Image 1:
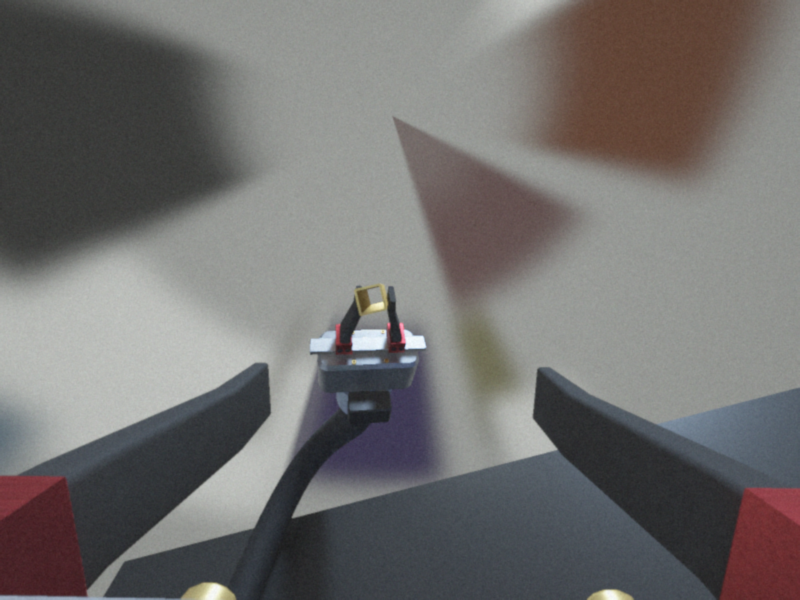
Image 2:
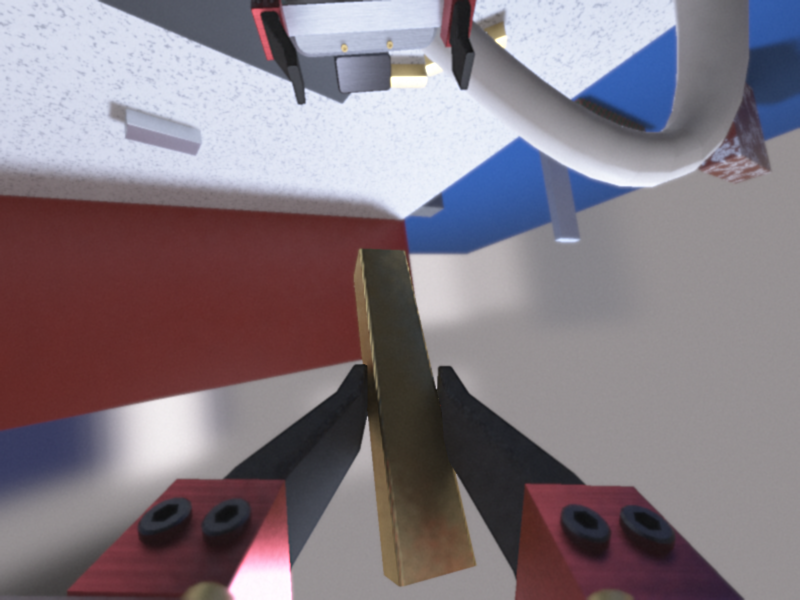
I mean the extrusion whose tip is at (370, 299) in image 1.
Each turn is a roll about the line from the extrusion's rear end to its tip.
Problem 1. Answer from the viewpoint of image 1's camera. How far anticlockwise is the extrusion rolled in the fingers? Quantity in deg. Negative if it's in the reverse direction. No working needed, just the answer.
13.6
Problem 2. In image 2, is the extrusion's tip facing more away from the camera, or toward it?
away
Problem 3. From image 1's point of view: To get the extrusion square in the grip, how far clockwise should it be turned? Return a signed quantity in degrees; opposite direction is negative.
13.6
